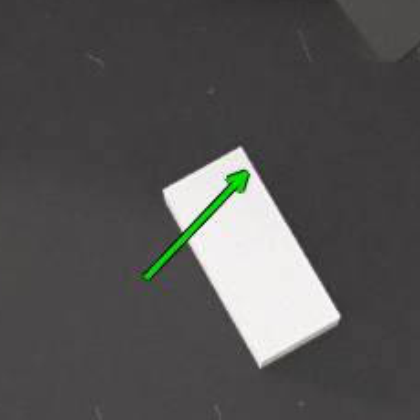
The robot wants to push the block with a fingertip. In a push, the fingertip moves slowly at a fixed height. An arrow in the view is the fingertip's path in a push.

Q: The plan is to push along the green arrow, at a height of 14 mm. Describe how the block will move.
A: It slides, and turns clockwise by about 40° (seen from above).
